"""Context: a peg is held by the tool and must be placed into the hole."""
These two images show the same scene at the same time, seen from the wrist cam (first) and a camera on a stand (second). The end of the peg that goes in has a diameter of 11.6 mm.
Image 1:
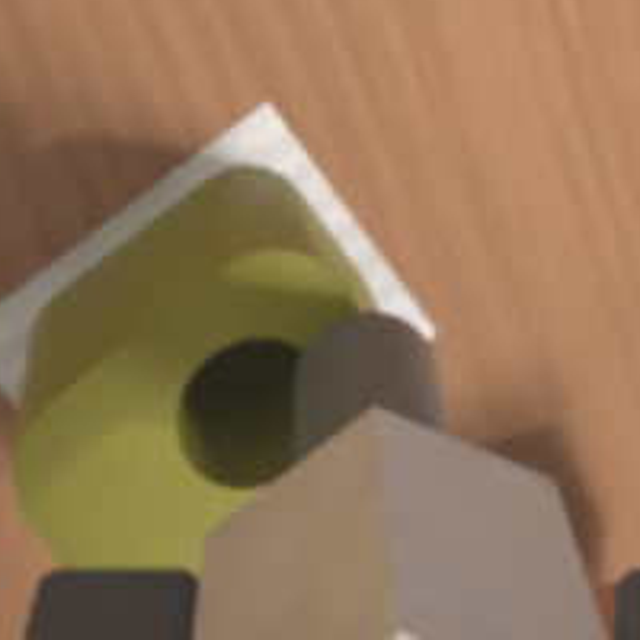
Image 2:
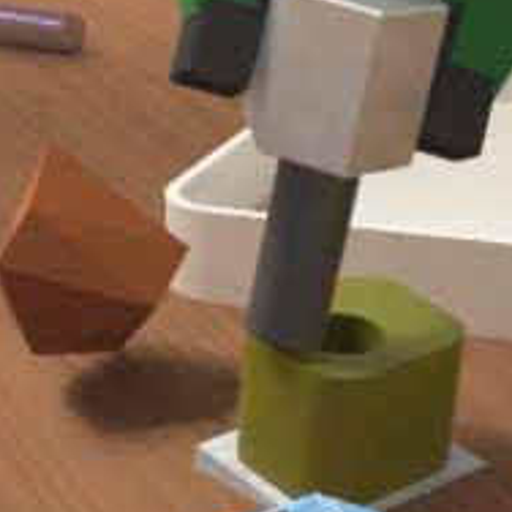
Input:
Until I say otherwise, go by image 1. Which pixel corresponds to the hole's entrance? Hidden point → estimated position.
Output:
[253, 413]

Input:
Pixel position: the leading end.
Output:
[367, 383]

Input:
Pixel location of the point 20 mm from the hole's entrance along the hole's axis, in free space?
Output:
[281, 551]

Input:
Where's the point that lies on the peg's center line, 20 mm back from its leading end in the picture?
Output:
[381, 518]

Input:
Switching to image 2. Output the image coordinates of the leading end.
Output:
[284, 329]

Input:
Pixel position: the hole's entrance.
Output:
[343, 333]

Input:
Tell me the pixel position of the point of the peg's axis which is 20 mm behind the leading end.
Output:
[312, 203]

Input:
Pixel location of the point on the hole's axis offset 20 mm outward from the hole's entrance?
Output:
[355, 208]

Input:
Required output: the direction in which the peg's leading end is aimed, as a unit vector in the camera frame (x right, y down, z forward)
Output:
[-0.18, 0.89, 0.43]

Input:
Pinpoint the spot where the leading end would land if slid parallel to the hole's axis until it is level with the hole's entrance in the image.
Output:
[283, 340]

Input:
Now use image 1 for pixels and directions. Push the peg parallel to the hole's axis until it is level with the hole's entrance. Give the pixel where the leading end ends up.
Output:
[363, 373]

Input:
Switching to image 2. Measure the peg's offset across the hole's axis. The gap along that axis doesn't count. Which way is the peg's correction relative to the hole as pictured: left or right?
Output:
Right

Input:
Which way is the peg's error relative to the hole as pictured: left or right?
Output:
Left

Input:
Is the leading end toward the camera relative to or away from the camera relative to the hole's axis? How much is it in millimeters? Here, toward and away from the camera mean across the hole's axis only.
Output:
Toward, 3.5 mm

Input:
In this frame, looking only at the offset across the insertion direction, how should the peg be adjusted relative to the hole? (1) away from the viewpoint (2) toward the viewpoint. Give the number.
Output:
1

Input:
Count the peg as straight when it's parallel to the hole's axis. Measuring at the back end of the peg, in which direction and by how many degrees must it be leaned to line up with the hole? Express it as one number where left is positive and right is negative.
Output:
+7°

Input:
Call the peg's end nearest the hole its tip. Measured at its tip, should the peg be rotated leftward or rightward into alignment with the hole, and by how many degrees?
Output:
Rightward, 7°

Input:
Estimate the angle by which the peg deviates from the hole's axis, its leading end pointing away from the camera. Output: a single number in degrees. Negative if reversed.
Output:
-1
